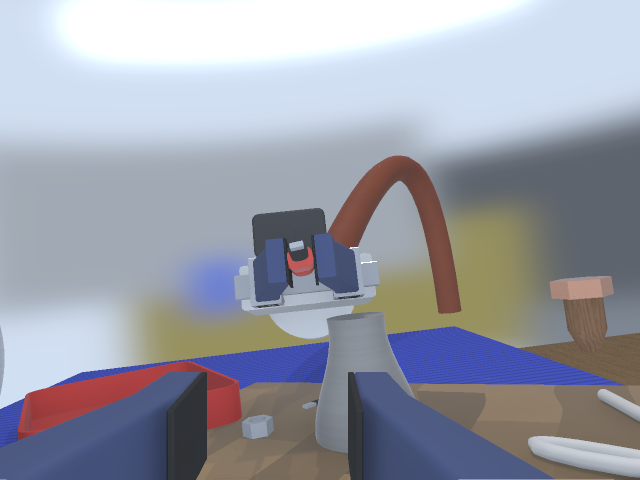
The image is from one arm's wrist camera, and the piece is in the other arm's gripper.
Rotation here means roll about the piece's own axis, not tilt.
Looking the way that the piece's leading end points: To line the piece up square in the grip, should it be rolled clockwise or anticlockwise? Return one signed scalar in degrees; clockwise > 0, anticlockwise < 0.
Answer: -6.8
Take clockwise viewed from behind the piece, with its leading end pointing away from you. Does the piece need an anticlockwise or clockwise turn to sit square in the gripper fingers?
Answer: Anticlockwise
